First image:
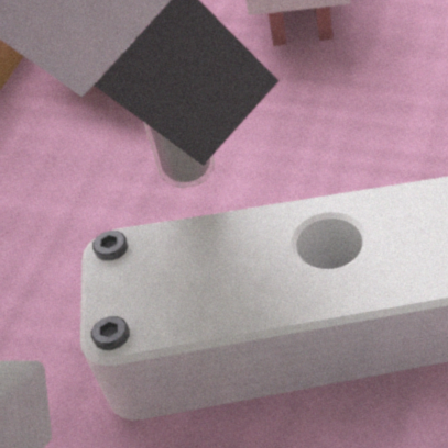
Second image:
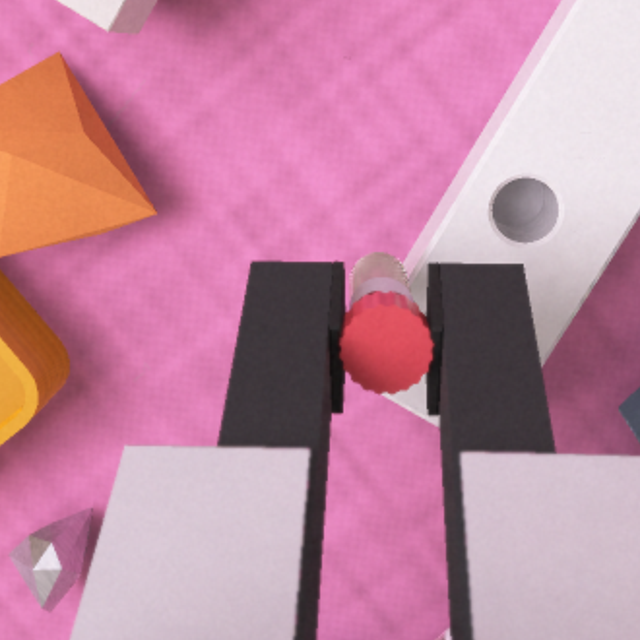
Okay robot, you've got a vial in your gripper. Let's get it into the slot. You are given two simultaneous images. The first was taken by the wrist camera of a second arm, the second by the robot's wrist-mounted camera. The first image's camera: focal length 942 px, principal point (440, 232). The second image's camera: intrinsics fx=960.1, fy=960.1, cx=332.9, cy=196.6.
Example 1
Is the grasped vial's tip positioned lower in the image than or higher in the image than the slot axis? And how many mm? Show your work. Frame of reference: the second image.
Tip at (378, 279), slot at (526, 211)
Gap along the axis ≈ 6.3 mm
Pushed straight in, it lands at (378, 271)
Its miss has a component of 61.7 px toward the bottom of the picture
Scale that way ≈ 5.23 px/mm
Offset = 61.7 / 5.23 = 11.8 mm
Answer: 11.8 mm lower
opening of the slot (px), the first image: (329, 240)
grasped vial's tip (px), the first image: (187, 169)
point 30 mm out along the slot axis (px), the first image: (314, 121)
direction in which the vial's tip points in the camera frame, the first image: [-0.03, 0.63, 0.78]
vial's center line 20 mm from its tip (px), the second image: (381, 307)
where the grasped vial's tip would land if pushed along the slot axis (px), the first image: (193, 192)
